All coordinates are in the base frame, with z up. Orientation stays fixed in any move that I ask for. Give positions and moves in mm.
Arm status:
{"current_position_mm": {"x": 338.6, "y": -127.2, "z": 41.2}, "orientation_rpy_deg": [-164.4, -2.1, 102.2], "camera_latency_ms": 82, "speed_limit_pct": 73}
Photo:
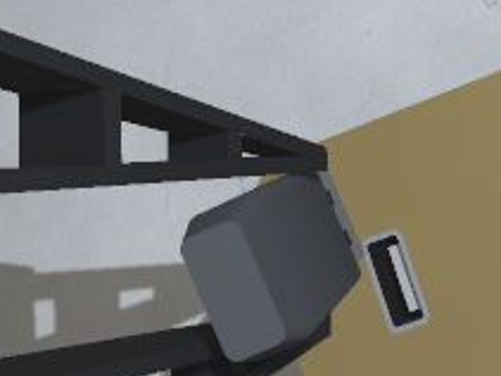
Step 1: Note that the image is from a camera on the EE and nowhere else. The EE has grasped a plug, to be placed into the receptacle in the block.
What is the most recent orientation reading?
[-164.4, -2.1, 102.2]
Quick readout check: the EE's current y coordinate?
-127.2 mm
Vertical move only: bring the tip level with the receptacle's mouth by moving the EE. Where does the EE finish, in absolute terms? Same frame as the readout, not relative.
{"x": 338.6, "y": -127.2, "z": 22.4}
